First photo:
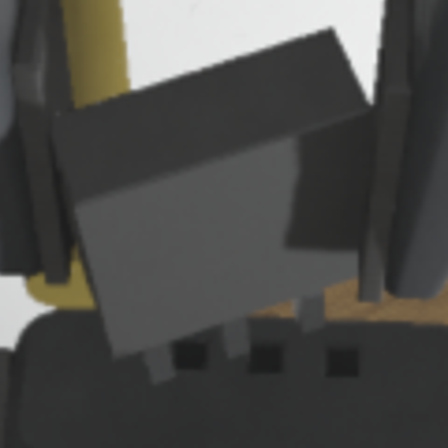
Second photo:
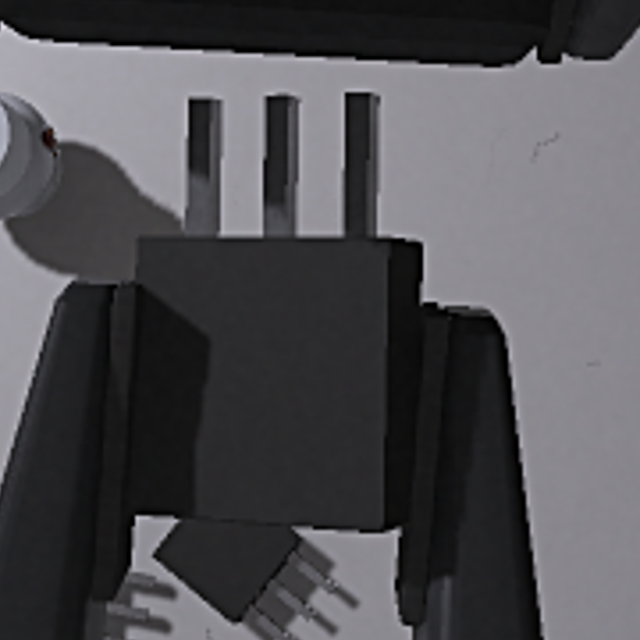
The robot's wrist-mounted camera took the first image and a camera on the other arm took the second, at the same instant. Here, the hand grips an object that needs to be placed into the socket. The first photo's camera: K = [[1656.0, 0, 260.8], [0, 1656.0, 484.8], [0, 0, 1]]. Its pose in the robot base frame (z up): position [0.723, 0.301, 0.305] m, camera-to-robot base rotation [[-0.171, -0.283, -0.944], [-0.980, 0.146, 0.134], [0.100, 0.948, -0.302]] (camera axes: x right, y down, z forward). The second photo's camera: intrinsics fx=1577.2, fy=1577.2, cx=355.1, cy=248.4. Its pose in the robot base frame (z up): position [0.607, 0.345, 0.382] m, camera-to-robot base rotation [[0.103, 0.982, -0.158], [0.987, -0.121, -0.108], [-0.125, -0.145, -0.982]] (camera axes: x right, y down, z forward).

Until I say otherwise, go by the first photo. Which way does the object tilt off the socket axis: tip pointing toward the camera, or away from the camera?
Away
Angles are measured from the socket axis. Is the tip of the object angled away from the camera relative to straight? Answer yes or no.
yes
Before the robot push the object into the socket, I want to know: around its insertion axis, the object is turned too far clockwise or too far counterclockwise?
Too far counterclockwise
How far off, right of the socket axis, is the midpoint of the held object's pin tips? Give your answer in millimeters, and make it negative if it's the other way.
-3
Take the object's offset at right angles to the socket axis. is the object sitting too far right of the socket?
no
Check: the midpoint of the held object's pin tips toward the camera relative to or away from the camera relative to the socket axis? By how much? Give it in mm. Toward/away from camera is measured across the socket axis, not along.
Toward, 1 mm
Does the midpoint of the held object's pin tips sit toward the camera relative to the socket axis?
Yes
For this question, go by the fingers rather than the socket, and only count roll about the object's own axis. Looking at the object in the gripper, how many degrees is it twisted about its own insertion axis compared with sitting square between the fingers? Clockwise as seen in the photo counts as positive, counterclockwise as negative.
-23°
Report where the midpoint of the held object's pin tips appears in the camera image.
[235, 345]
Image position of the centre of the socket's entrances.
[265, 356]
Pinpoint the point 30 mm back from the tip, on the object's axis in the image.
[214, 177]
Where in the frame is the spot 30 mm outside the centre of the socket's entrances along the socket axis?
[263, 183]
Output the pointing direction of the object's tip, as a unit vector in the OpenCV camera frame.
[0.04, 0.40, 0.92]
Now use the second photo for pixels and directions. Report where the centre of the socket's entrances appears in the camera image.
[254, 48]
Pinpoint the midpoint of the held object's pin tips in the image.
[282, 96]
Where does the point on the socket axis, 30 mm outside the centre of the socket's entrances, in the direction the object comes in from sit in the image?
[236, 367]
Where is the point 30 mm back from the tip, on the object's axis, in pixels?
[275, 420]
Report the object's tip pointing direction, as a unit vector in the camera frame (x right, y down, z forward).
[0.02, -1.00, 0.04]
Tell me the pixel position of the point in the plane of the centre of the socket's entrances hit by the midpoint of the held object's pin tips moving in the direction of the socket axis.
[285, 48]
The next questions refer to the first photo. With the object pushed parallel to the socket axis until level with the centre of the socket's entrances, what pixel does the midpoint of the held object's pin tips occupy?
[236, 367]
